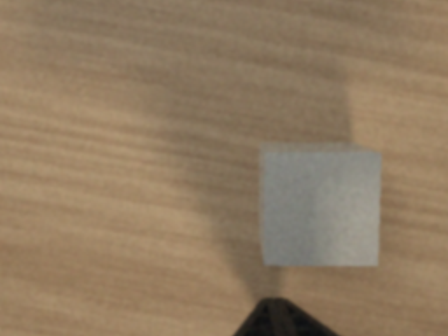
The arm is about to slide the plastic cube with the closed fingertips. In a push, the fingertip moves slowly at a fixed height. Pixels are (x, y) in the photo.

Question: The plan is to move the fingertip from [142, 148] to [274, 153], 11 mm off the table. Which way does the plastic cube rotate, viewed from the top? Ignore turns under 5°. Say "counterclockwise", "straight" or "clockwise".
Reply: clockwise
